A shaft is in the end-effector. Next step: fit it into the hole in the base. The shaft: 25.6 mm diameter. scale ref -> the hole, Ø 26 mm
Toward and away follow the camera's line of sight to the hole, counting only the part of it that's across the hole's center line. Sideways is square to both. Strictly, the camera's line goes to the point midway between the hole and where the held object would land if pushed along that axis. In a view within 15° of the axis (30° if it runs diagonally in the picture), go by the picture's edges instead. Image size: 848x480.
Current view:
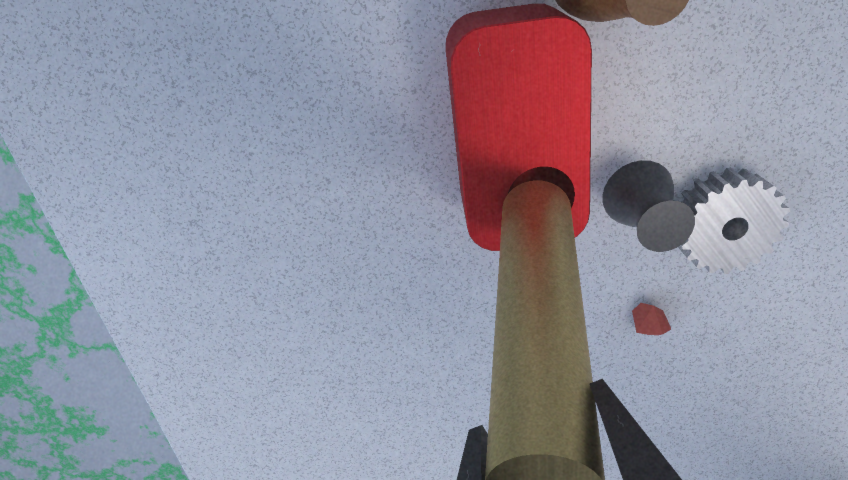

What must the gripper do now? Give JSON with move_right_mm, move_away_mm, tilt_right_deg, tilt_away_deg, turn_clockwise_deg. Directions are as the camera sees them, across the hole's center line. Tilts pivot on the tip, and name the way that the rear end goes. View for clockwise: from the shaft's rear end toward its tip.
{"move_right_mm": 3.4, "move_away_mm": -2.1, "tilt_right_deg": 11, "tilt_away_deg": -1, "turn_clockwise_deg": 0}
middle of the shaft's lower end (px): [536, 210]
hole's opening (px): [540, 198]
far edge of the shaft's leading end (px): [548, 236]
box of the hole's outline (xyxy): [507, 166, 574, 228]
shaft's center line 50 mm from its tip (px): [538, 292]
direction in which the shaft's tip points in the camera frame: [0.14, -0.55, 0.82]
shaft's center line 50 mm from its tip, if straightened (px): [567, 281]
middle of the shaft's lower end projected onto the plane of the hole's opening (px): [534, 206]
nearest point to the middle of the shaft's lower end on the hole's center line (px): [542, 202]
